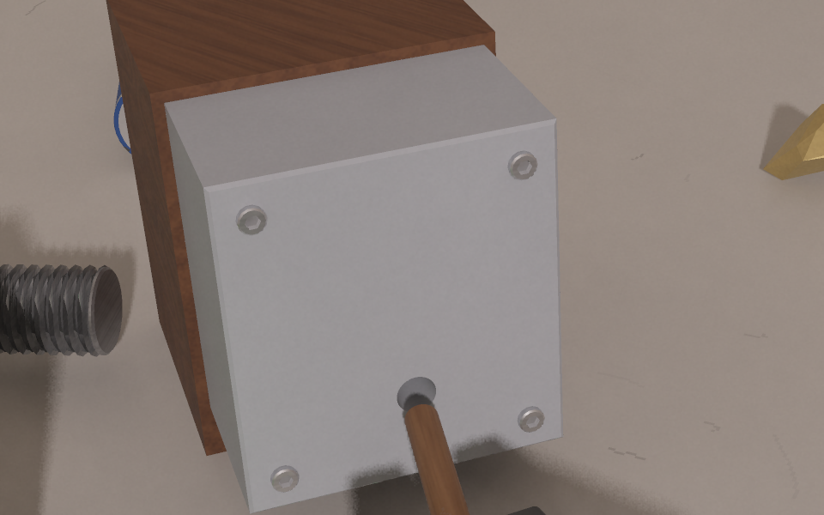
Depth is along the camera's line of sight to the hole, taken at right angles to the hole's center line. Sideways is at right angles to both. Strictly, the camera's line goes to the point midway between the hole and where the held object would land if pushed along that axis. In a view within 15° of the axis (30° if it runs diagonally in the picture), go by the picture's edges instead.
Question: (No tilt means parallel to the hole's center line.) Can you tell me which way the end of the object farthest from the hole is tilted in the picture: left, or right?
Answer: Left
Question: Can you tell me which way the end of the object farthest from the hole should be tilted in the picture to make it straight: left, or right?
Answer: Right
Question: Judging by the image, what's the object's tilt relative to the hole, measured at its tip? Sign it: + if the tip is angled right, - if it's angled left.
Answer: 8°
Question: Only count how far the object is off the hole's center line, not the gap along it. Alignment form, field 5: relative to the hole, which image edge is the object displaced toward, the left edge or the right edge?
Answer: Left edge
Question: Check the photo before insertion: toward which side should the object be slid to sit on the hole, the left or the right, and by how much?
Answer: The right, 1.0 mm
